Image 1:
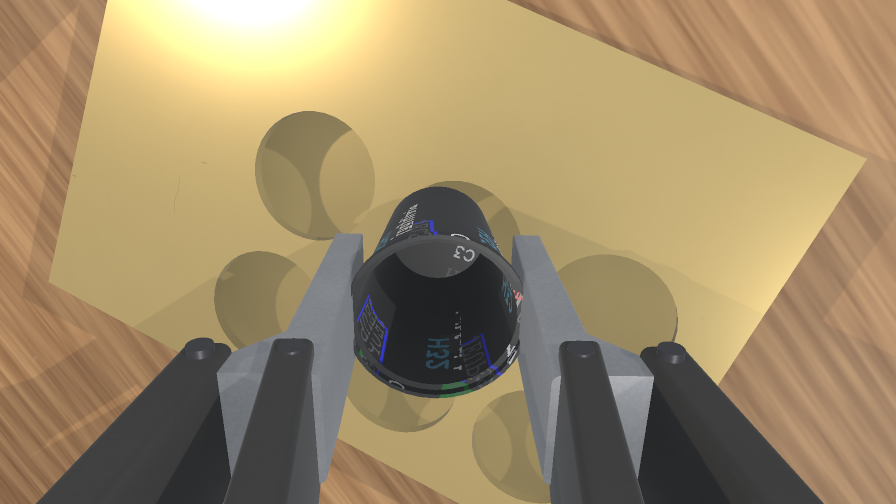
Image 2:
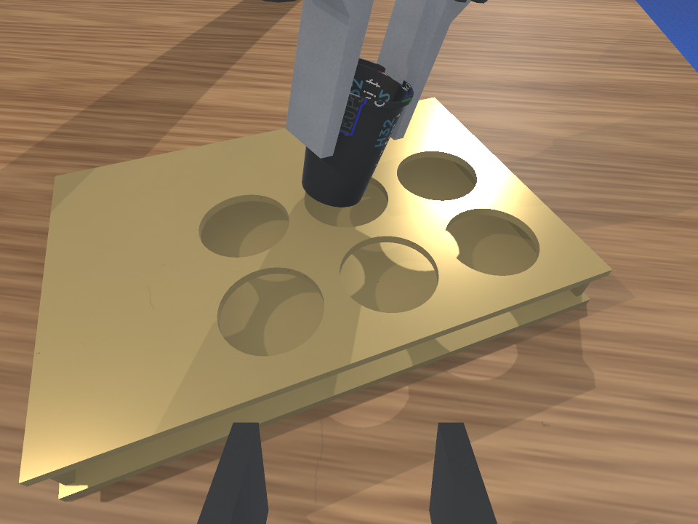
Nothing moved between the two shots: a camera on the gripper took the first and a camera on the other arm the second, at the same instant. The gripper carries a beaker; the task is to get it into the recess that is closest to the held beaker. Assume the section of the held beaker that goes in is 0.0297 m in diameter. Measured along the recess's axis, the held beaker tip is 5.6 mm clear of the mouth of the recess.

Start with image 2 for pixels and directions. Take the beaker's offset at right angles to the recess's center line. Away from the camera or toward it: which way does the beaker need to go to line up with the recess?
toward
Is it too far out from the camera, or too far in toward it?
Too far out from the camera, 1.1 mm.
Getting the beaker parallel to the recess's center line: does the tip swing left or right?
right
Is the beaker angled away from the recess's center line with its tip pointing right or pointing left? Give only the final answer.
left
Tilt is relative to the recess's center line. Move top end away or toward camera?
toward
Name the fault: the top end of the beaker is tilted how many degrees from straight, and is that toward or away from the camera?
5 degrees away from the camera
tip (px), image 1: [437, 234]
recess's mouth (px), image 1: [455, 247]
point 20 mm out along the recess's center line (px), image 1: [438, 265]
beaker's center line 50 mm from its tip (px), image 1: [437, 314]
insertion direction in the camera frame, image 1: [0.24, -0.26, 0.93]
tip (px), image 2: [332, 187]
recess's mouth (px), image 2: [346, 197]
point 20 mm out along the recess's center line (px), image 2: [345, 163]
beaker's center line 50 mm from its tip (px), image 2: [361, 85]
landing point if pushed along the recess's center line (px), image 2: [332, 196]
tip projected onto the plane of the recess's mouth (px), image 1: [442, 229]
